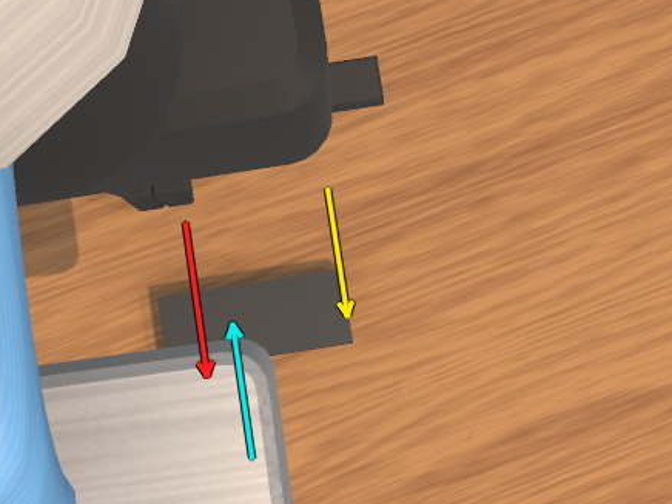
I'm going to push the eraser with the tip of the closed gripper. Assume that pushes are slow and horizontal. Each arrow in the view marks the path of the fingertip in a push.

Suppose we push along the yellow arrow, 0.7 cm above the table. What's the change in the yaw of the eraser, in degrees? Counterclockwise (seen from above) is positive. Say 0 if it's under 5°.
-33
